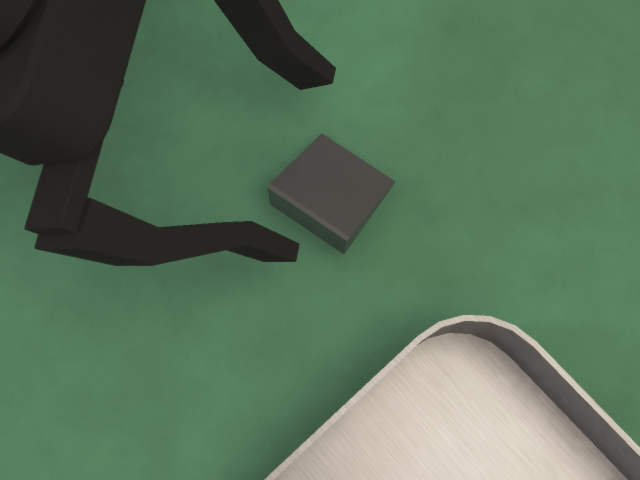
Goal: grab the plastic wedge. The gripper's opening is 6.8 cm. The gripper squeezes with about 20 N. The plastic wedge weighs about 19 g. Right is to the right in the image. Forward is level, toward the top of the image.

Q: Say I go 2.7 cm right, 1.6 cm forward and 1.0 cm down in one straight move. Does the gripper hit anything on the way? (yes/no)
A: yes
